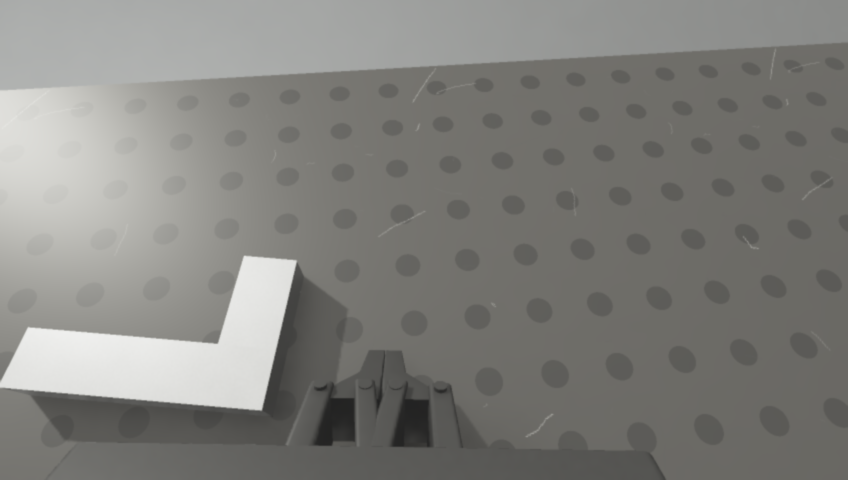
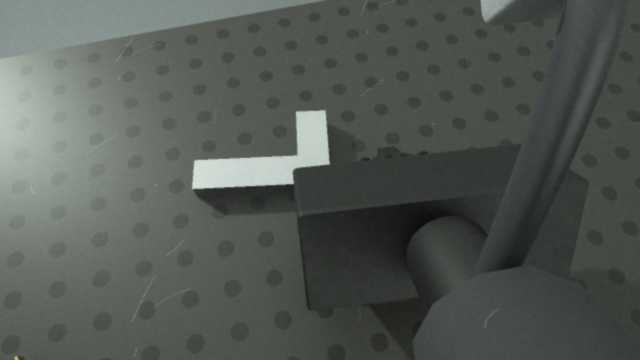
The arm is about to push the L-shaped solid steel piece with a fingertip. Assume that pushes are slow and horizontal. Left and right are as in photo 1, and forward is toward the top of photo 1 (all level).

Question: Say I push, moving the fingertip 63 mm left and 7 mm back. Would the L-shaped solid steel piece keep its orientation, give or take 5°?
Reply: No.
